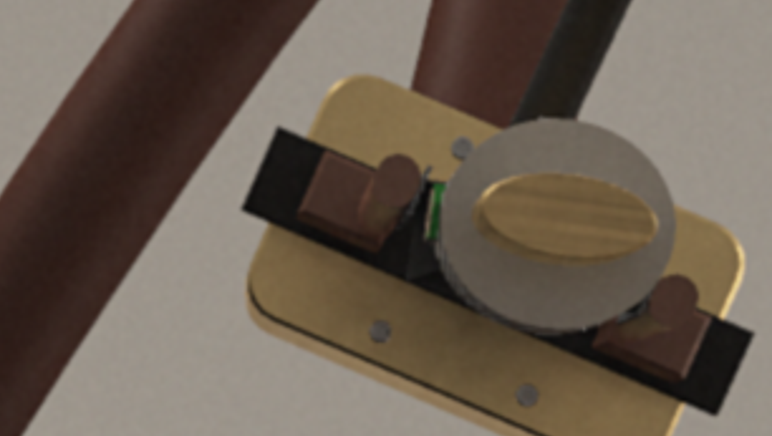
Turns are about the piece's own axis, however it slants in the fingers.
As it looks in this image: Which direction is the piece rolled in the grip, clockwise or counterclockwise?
counterclockwise
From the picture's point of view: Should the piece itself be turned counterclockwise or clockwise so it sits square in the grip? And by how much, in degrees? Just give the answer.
16° clockwise
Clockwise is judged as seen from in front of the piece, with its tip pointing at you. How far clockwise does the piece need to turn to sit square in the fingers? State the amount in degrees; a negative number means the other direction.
16
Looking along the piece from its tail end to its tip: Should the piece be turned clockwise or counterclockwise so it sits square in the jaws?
counterclockwise
